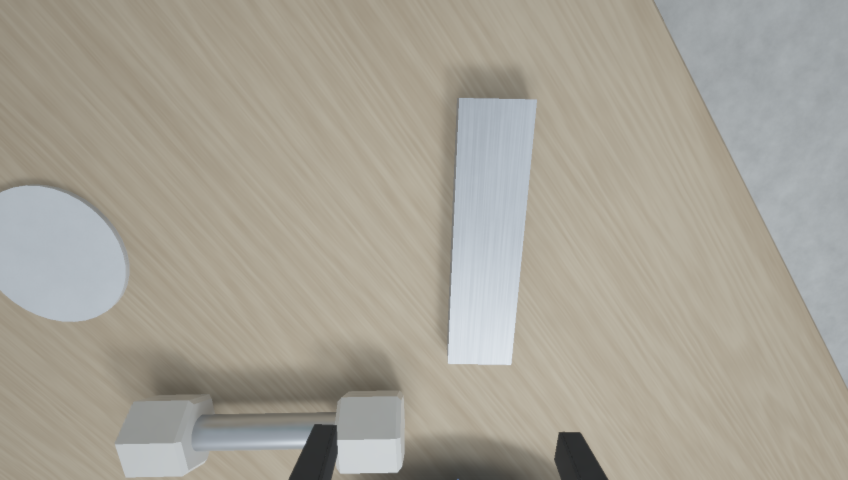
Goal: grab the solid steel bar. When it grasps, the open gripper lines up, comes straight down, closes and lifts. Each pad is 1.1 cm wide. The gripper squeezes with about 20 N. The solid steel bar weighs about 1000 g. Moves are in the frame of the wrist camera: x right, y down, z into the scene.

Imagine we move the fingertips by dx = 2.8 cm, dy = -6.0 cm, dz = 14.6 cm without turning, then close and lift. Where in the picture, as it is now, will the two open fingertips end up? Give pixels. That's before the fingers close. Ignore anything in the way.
(428, 238) and (529, 242)

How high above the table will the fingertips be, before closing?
0.9 cm

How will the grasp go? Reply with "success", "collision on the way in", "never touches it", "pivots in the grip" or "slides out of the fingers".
success

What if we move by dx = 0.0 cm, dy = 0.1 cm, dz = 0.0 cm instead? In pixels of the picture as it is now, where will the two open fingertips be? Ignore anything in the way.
(337, 442) and (556, 449)

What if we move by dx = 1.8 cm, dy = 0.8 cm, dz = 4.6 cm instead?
(405, 405) and (564, 410)

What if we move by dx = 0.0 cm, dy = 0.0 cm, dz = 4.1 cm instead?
(358, 390) and (523, 395)

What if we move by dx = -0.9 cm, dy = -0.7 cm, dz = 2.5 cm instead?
(325, 387) and (508, 393)

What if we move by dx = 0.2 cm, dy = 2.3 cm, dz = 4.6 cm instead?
(366, 441) and (526, 446)

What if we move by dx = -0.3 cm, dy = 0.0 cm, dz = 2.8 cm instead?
(345, 402) and (524, 407)
